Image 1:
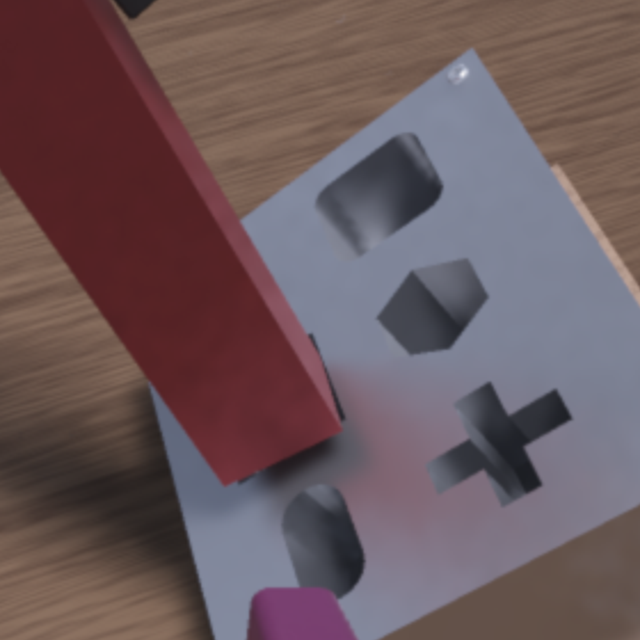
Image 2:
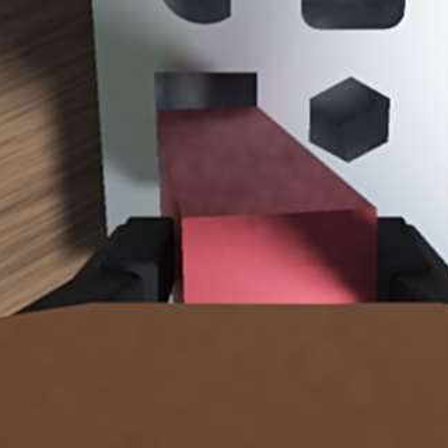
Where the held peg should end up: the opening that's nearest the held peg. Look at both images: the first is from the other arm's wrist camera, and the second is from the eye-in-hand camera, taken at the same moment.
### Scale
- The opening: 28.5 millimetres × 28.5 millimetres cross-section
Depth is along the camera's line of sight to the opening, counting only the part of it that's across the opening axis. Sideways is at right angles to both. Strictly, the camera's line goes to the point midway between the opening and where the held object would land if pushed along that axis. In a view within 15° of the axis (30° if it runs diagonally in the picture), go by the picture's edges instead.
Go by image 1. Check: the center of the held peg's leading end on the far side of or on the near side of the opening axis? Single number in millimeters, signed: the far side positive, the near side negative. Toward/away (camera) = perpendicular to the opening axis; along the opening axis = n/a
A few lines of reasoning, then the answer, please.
Image 1: tip at (273, 421), opening at (275, 408)
Image 2: tip at (208, 157), opening at (207, 120)
Let g be the gap along the axis, d the offset away from image 1's camera, and s the offset downward in image 1
s ≈ 2.5 mm
In image 1 it looks -1.6 mm out along the axis: 0.71 g + 0.7 d = -1.6
In image 2 it looks 10.1 mm out along the axis: 0.35 g - 0.79 d + 0.5 s = 10.1
Solving: g = 6.1 mm, d = -8.5 mm
So: -8.5
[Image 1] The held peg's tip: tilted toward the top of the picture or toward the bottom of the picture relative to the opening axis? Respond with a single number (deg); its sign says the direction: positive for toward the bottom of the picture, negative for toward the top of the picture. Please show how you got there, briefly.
Tip at (273, 421)
50 mm back along its center line: (163, 250)
If it were straight, that would be at (137, 301)
The difference has a component of 55.9 px toward the top of the picture
At about 5.18 px/mm, that's 55.9 / 5.18 = 10.8 mm
Its rear end leans asin(10.8 / 50) = 12° that way, so its tip points toward the bottom of the picture
So: 12
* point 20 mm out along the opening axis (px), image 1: (227, 365)
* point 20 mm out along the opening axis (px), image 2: (202, 146)
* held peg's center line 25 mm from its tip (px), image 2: (217, 175)
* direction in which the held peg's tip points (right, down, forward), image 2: [-0.15, -0.13, 0.98]
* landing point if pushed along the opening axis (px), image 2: (210, 149)
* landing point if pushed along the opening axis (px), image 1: (287, 434)
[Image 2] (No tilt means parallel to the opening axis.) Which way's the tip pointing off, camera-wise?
Away from the camera.
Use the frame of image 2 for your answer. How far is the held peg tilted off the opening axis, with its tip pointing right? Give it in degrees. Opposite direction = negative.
-6
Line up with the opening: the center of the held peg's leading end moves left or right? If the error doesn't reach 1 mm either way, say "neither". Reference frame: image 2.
left
